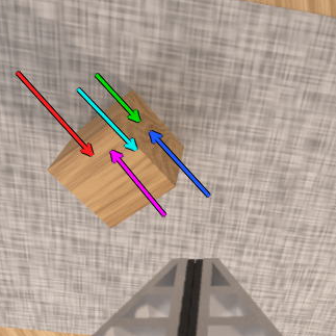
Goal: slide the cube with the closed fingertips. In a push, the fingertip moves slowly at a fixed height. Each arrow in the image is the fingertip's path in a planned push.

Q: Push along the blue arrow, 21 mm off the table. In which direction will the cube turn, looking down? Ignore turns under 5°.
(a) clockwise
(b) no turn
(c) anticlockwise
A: c
